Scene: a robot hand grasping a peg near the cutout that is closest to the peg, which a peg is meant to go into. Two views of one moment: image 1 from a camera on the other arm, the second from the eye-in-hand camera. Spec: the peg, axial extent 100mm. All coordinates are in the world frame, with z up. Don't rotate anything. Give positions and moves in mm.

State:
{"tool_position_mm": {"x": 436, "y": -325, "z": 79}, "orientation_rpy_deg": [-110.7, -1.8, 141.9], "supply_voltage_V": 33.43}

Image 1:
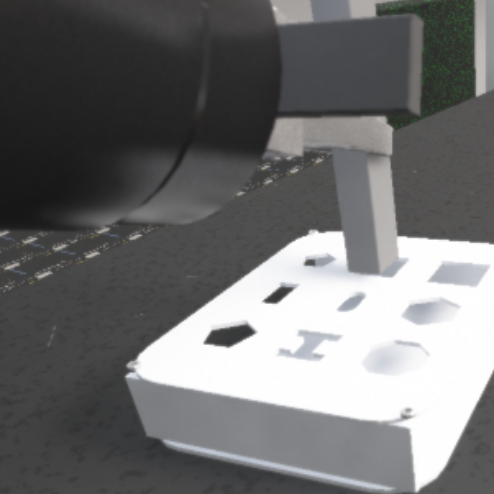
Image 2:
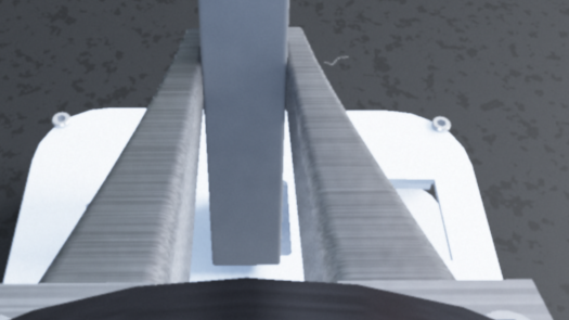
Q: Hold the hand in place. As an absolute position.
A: {"x": 436, "y": -325, "z": 79}
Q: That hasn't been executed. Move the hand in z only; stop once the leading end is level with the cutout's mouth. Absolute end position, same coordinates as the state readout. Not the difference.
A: {"x": 436, "y": -325, "z": 77}
